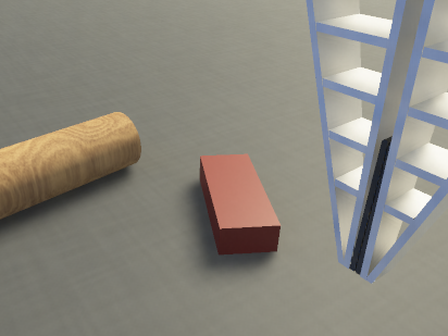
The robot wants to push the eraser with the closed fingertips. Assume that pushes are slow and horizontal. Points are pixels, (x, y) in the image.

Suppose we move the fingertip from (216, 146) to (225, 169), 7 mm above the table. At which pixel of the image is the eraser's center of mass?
(234, 198)

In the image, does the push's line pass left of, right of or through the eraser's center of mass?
Through it

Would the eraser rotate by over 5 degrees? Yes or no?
No
